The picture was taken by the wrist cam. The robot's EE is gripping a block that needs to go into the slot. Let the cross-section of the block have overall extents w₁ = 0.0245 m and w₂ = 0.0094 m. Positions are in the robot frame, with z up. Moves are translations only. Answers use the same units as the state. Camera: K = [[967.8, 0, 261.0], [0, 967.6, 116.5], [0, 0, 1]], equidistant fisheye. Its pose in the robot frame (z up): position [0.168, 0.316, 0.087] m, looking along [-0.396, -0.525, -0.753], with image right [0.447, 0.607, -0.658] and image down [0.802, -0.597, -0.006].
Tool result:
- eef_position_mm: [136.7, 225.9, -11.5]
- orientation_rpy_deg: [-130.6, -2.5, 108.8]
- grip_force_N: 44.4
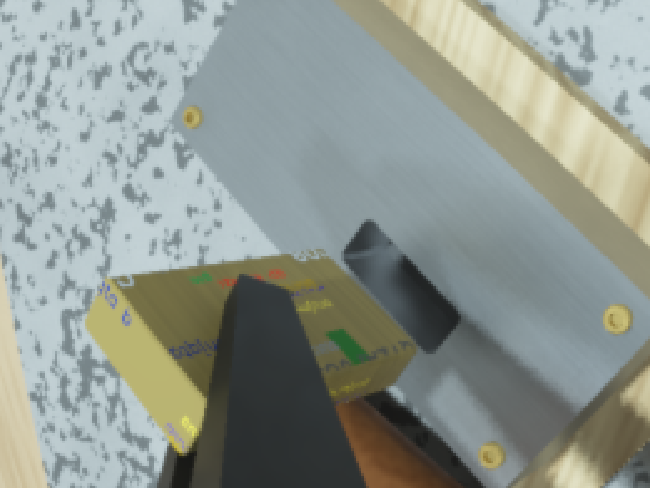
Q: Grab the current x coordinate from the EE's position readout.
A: 136.7
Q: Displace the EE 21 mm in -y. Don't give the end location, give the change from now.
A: [0.0, -21.0, 0.0]
